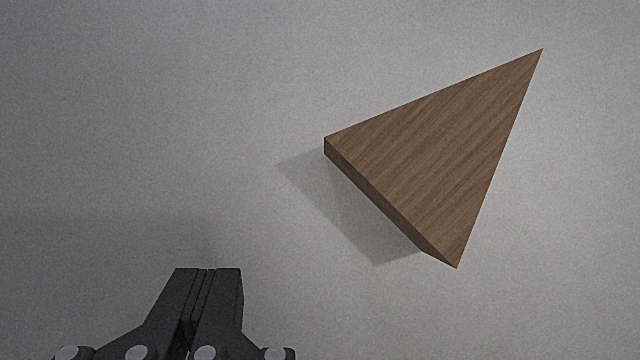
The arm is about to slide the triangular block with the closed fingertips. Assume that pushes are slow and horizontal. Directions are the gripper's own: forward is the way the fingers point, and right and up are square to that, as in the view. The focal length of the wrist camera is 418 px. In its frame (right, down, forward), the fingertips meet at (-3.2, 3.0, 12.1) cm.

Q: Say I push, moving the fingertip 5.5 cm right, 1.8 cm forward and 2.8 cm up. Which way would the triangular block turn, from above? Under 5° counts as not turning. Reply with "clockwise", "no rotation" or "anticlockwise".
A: no rotation
